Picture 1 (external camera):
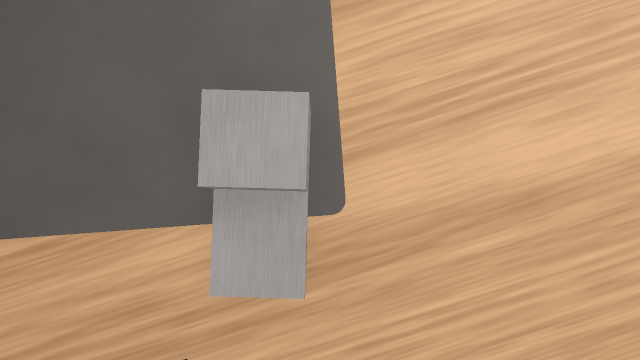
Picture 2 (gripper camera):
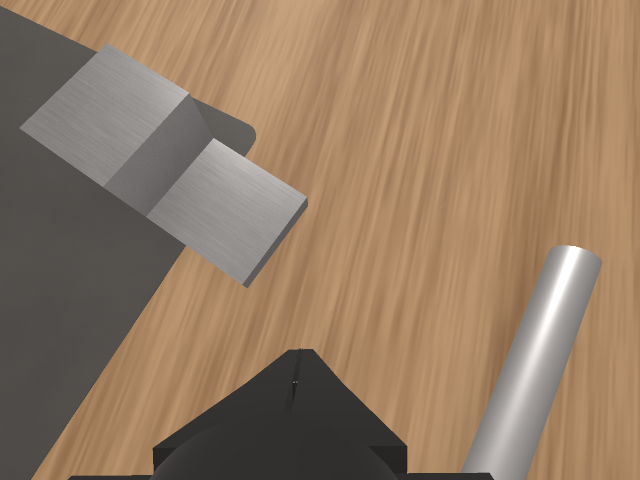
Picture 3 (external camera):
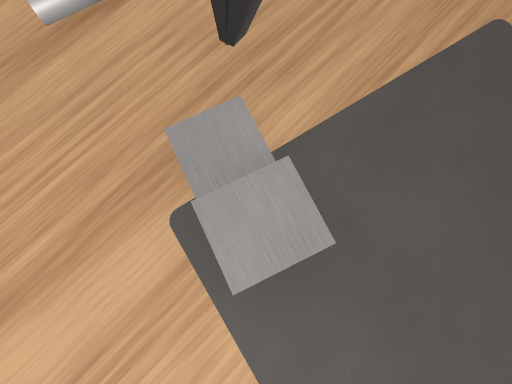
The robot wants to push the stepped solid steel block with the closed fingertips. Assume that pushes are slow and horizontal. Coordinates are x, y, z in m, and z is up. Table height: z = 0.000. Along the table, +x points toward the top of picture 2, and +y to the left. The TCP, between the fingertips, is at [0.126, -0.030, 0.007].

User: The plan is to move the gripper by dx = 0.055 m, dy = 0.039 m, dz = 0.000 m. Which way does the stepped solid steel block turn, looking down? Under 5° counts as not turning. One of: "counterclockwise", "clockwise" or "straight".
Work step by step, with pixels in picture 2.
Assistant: The push goes from [301, 366] to [223, 249].
In picture 2, it goes mostly up.
The center of mass is at [157, 158]. Projected to the push's height, it's at [168, 169].
The push's line passes through the center of mass.
Pushing up, through the center of mass, slides it with almost no turn.
Answer: straight
